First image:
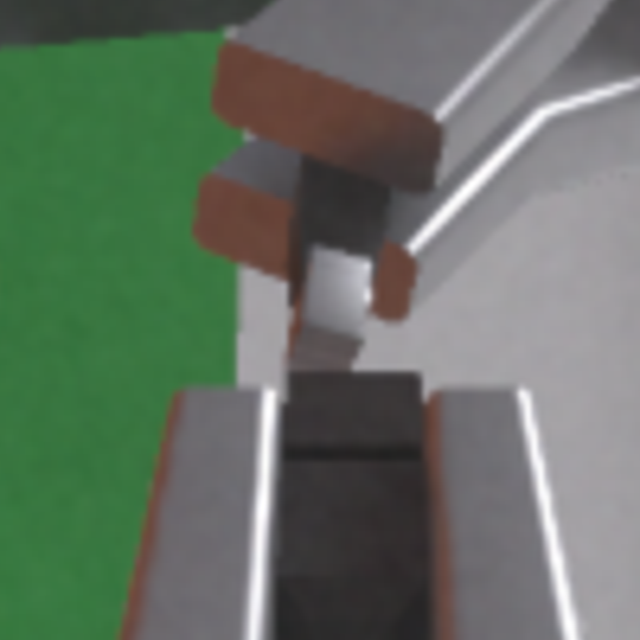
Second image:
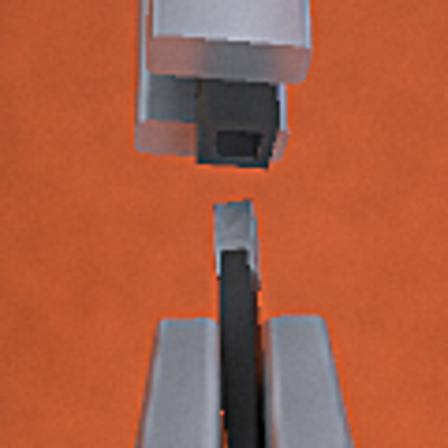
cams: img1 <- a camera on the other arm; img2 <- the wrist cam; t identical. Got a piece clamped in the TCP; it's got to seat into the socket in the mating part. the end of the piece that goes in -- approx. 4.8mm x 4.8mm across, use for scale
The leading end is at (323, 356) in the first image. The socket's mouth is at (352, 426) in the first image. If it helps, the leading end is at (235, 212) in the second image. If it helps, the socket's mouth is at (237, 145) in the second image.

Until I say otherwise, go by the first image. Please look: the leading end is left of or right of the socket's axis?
left
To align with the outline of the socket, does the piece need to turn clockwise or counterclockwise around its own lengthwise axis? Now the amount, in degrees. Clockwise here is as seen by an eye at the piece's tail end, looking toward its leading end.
18.0 degrees clockwise
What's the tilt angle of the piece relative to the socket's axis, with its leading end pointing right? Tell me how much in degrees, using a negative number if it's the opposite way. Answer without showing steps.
-2.8
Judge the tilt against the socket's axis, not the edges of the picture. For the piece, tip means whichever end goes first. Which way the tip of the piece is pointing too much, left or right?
It points too much to the left.
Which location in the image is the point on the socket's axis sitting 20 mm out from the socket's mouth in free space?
(352, 273)
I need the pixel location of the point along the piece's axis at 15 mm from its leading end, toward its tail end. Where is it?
(335, 246)
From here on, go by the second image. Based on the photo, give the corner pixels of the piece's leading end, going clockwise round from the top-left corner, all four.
(213, 203), (251, 198), (258, 221), (220, 226)
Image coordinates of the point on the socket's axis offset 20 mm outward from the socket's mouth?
(240, 281)
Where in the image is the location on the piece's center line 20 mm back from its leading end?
(241, 351)
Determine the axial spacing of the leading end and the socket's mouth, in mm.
8.8
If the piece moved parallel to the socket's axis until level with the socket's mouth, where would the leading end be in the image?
(234, 154)
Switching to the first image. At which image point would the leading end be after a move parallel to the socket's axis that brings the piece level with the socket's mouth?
(322, 427)
